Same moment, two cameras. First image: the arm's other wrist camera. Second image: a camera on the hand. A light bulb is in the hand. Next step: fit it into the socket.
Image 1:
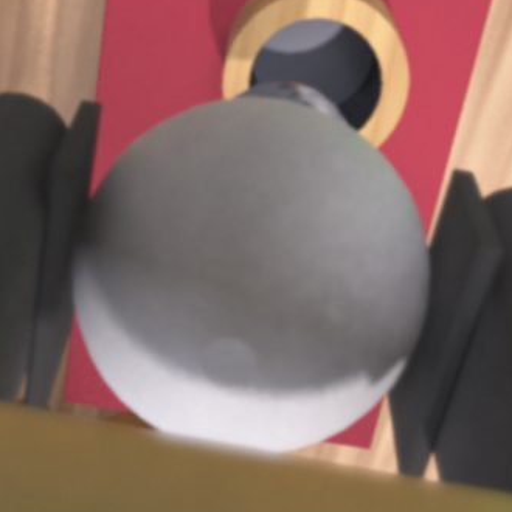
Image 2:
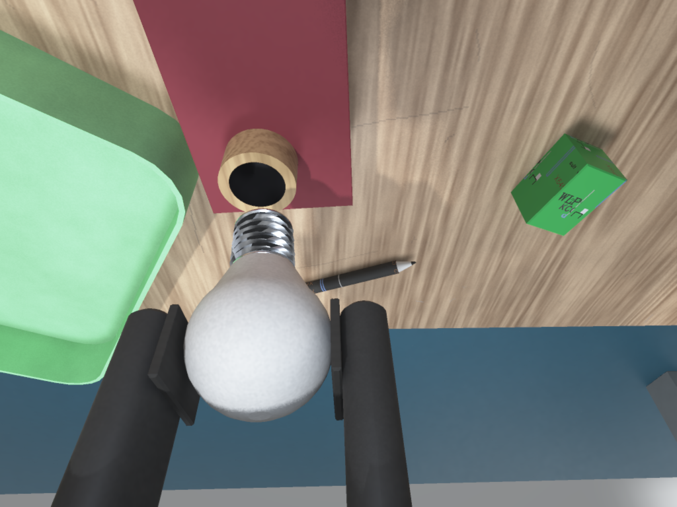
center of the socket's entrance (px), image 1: [315, 85]
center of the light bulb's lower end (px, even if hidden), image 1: [280, 147]
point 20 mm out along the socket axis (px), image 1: [320, 134]
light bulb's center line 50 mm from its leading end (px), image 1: [232, 346]
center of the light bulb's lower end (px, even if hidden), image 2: [263, 229]
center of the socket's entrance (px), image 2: [257, 185]
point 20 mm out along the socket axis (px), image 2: [250, 228]
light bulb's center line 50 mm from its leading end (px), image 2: [260, 401]
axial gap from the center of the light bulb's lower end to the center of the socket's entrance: 22.3 mm
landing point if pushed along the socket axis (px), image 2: [270, 180]
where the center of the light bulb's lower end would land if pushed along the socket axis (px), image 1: [279, 91]
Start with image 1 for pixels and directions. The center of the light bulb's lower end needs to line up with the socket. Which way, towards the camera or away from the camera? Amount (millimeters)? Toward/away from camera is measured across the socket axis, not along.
towards, 0.5 mm
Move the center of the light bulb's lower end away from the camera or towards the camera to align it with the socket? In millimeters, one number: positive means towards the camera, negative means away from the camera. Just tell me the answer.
0.5
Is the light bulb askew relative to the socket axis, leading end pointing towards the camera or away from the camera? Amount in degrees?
away, 1 degree
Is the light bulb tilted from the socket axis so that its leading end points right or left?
right
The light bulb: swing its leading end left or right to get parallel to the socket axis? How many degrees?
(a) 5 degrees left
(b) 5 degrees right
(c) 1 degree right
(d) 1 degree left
a
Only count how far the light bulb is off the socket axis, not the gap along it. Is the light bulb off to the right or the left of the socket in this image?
The left
